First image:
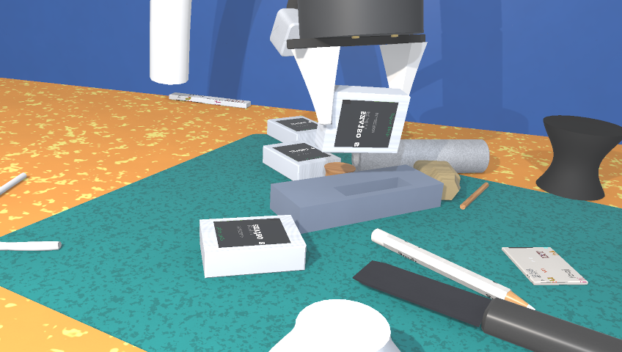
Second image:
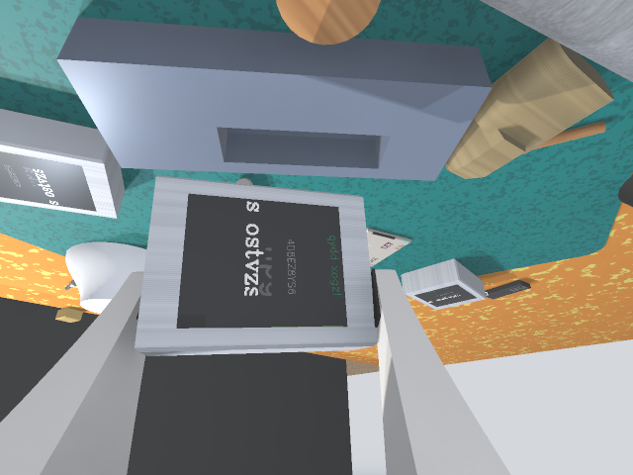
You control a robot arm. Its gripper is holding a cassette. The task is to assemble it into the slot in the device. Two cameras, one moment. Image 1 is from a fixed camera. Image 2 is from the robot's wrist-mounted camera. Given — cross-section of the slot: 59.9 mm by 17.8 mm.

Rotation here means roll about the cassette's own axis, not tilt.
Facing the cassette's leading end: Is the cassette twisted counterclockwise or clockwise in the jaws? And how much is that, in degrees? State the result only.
16.7 degrees counterclockwise
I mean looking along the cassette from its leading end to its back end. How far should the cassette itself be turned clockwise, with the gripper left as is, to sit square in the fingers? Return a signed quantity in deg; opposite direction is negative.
16.7
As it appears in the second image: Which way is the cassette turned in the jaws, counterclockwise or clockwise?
clockwise
